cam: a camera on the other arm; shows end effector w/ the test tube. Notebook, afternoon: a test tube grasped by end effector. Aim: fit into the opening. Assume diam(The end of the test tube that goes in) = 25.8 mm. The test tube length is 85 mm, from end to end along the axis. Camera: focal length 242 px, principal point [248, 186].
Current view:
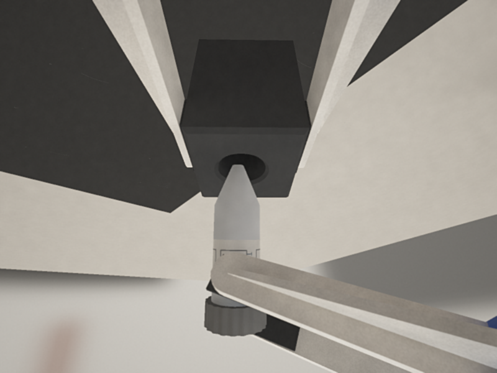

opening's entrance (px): [241, 171]
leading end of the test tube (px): [237, 166]
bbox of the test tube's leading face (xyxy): [232, 164, 243, 167]
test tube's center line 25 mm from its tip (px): [237, 208]
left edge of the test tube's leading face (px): [232, 166]
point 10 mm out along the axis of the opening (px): [241, 184]
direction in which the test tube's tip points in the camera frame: [0.01, -0.98, 0.19]
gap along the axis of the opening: 2.2 mm
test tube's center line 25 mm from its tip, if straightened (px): [236, 203]
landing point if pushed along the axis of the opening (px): [238, 163]
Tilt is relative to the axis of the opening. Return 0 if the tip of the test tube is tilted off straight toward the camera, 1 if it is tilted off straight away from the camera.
0
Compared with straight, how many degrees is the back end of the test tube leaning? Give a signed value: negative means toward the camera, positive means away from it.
+21°
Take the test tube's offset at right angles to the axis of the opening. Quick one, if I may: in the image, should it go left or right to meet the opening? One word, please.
right
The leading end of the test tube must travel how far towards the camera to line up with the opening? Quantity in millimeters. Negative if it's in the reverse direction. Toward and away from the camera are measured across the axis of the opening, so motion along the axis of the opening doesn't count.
-8.0
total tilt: 21°
